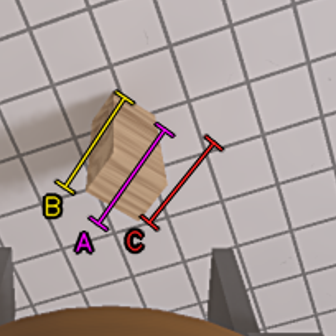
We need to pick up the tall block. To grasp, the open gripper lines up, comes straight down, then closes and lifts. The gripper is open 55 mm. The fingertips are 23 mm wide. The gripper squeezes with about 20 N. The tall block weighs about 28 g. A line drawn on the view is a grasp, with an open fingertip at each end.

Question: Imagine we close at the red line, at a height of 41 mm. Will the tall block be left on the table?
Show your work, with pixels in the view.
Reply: Open fingertips: (149, 222) and (213, 143)
Way in: clear.
Between the pads: nothing. They close 8 mm to the side of it.
Answer: Yes
